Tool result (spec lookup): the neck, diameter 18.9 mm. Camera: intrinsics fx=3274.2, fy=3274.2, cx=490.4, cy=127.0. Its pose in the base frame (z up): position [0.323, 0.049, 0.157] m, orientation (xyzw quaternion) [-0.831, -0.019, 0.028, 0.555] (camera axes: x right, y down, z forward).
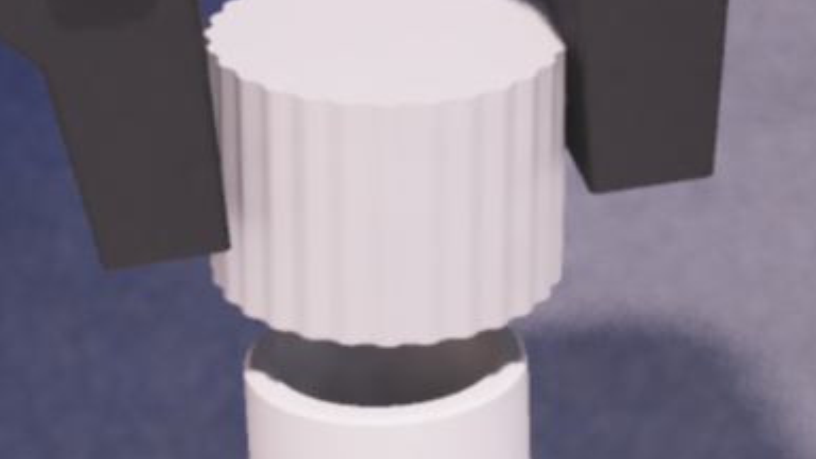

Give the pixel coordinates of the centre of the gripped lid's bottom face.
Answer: [387, 263]

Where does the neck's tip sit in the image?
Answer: [385, 354]

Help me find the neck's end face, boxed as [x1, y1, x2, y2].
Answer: [244, 293, 525, 419]

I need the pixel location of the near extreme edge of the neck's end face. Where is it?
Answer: [388, 419]

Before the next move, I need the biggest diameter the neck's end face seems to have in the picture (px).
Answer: 282 px

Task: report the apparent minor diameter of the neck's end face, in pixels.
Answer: 125 px

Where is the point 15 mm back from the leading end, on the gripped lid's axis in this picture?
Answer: [386, 57]

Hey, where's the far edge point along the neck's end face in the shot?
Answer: [382, 293]

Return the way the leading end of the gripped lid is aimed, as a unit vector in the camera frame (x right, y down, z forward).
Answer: [-0.01, 0.91, 0.41]

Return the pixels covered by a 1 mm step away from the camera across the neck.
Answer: 6.7

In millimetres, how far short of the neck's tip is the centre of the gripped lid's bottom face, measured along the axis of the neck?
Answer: 5.3 mm

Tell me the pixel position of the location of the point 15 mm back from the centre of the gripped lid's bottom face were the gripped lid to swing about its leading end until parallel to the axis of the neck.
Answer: [378, 54]

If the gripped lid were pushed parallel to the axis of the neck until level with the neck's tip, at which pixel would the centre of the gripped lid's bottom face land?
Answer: [390, 334]

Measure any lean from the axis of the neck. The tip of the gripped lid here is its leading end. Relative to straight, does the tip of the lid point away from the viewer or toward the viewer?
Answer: away

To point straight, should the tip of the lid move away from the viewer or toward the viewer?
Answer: toward

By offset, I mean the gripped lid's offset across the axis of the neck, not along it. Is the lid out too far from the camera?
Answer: Yes

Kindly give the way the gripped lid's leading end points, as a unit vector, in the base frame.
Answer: [-0.04, 0.03, -1.00]

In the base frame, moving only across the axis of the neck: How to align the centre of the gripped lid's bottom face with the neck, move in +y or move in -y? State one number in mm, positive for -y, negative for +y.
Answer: 3.1

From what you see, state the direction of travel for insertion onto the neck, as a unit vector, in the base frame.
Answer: [0.00, 0.00, -1.00]

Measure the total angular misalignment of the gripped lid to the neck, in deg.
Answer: 2.9 degrees
